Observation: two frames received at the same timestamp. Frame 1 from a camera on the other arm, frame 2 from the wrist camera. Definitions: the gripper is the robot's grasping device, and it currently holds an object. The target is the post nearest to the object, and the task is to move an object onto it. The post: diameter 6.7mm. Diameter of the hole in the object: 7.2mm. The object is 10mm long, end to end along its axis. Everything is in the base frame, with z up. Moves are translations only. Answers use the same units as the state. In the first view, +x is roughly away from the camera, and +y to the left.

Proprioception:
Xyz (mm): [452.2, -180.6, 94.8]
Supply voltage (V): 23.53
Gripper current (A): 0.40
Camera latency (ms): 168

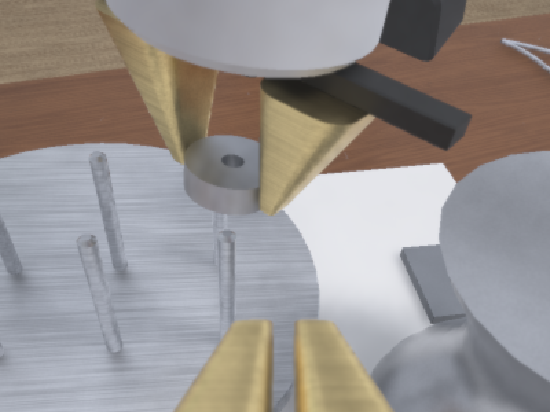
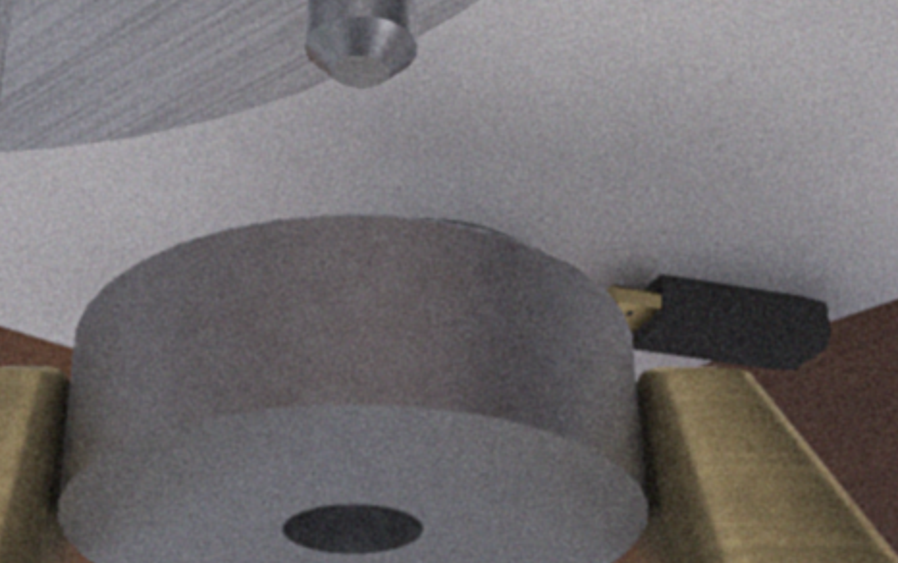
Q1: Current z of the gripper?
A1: 94.8 mm
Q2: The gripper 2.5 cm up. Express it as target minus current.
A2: [0.0, 0.0, 25.0]
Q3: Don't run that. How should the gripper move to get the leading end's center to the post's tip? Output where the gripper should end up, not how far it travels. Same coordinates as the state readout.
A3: [451.2, -179.6, 75.8]
